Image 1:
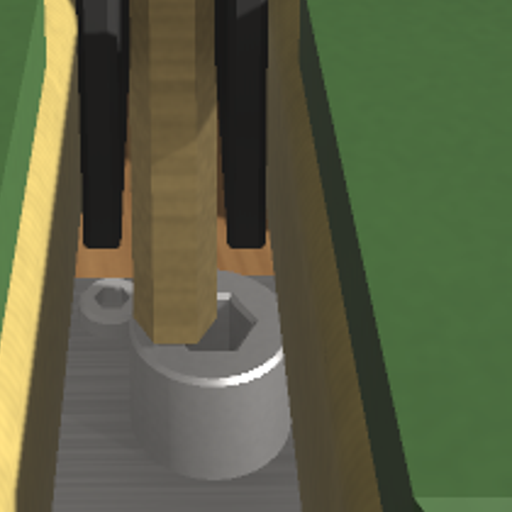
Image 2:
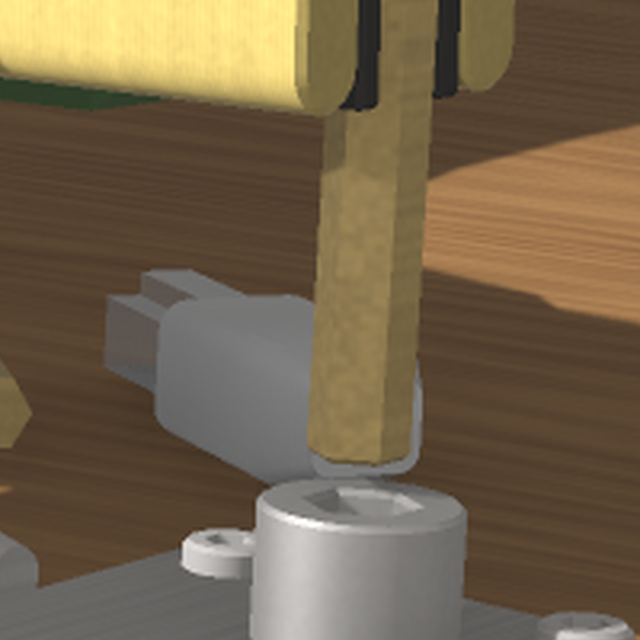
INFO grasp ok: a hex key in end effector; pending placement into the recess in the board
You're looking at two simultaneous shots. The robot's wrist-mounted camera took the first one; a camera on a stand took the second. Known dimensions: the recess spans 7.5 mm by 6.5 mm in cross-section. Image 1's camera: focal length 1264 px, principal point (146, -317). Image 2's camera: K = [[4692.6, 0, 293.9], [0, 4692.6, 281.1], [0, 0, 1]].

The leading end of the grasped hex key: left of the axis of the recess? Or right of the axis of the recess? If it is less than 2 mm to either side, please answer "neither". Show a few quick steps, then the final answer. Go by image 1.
Lower end at (175, 321), recess at (210, 320)
Gap along the axis ≈ 2.2 mm
Pushed straight in, it lands at (175, 343)
Its miss has a component of 35.0 px left
Scale that way ≈ 11.43 px/mm
Offset = 35.0 / 11.43 = 3.1 mm
Answer: Left
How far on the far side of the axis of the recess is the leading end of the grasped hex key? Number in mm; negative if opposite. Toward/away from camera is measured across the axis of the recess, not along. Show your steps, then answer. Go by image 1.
Image 1: lower end at (175, 321), recess at (210, 320)
Image 2: lower end at (357, 456), recess at (362, 502)
Let g be the gap along the axis, d the offset away from image 1's camera, and s the offset to the right in image 1
s ≈ -3.1 mm
In image 1 it looks -0.1 mm out along the axis: 0.77 g + 0.63 d + 0.01 s = -0.1
In image 2 it looks 3.1 mm out along the axis: 0.97 g - 0.14 d - 0.19 s = 3.1
Solving: g = 2.2 mm, d = -2.8 mm
Answer: -2.8
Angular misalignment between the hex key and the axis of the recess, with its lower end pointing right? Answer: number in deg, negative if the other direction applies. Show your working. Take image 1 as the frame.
Lower end at (175, 321)
20 mm back along its center line: (173, 112)
If it were straight, that would be at (173, 112)
The difference has a component of 0.0 px right
At about 12.09 px/mm, that's 0.0 / 12.09 = 0.0 mm
Its rear end leans asin(0.0 / 20) = 0° that way
Answer: 0
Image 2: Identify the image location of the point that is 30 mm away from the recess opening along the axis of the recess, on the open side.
(388, 67)
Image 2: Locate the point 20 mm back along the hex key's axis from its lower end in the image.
(375, 171)
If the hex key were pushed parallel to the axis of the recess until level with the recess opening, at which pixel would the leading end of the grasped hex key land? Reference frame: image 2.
(356, 487)
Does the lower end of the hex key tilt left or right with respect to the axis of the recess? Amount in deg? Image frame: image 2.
0°
